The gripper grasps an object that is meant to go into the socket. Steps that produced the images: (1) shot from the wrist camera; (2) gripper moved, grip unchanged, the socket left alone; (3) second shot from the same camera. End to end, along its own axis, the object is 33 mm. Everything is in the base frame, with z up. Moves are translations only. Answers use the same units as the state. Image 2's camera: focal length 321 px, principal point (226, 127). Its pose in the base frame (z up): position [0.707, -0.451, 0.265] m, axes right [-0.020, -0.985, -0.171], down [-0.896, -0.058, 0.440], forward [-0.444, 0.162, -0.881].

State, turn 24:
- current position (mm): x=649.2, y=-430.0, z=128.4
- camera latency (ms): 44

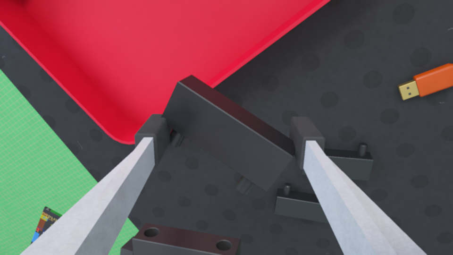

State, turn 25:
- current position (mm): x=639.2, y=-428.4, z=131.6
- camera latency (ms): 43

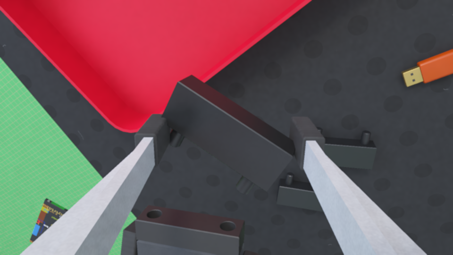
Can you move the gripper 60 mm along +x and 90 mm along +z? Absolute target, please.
x=699.2, y=-428.4, z=221.6
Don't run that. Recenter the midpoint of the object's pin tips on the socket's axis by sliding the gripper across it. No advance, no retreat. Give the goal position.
x=639.5, y=-419.6, z=132.7
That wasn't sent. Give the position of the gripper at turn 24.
x=649.2, y=-430.0, z=128.4
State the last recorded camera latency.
43 ms
